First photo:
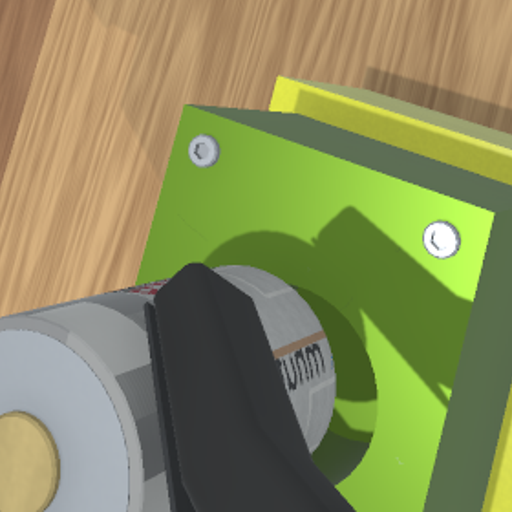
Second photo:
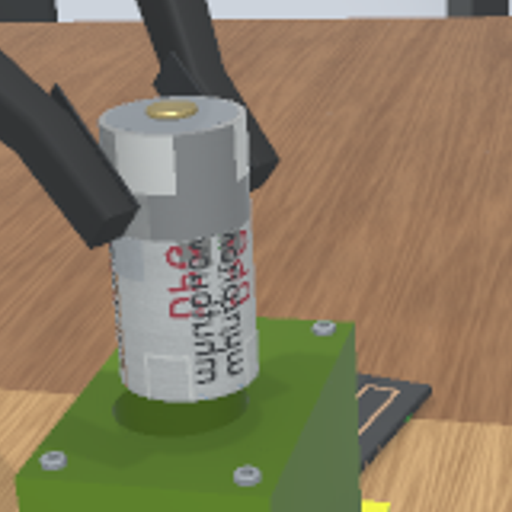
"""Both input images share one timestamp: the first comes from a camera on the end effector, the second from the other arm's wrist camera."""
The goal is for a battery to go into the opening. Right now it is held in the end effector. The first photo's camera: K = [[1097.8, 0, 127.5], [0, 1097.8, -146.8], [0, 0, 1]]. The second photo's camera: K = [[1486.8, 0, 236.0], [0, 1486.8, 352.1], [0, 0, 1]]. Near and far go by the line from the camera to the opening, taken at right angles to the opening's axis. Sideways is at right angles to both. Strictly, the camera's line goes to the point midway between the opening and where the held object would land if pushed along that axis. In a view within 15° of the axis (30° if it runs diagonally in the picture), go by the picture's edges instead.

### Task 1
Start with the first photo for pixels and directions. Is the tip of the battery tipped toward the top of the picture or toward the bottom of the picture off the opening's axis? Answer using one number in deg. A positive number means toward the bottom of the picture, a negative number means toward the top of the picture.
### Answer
0

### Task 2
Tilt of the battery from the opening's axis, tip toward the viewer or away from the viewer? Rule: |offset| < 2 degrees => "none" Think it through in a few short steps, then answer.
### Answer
If it were straight, the battery would be seen about 26° from end-on
It's seen about 27° from end-on
Its back end leans 27 - 26 = 1° away from the viewer, so its tip points toward the viewer
Final answer: none
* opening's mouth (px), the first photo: (283, 386)
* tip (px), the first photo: (243, 368)
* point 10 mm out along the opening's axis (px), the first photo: (254, 400)
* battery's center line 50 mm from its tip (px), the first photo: (22, 462)
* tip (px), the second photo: (190, 373)
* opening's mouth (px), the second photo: (180, 404)
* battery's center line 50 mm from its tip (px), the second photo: (171, 113)
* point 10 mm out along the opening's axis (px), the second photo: (176, 357)
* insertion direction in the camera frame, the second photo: [0.07, 0.91, 0.42]
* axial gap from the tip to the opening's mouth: 8.0 mm
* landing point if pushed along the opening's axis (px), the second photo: (193, 410)
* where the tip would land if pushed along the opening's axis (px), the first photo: (266, 359)
